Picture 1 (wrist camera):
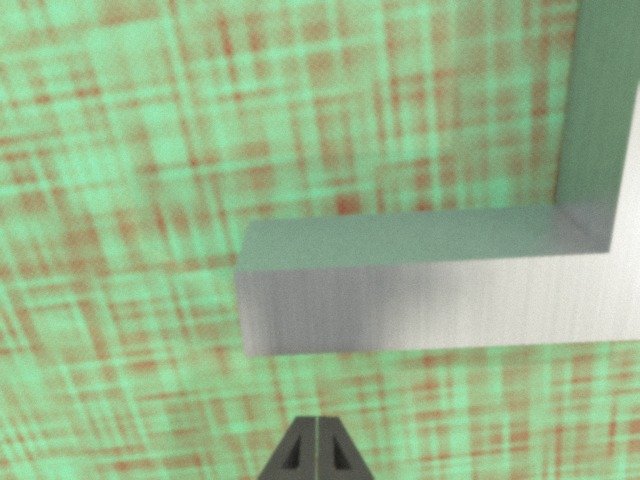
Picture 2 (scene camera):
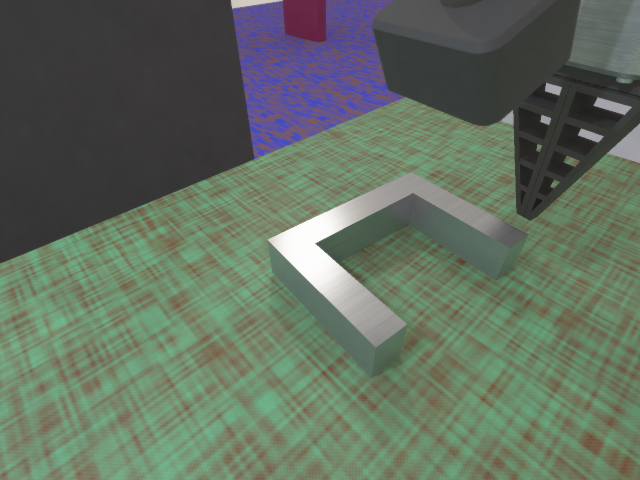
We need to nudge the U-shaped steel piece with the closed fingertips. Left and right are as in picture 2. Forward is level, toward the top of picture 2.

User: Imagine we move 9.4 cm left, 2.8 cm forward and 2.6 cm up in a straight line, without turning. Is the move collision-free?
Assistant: Yes.
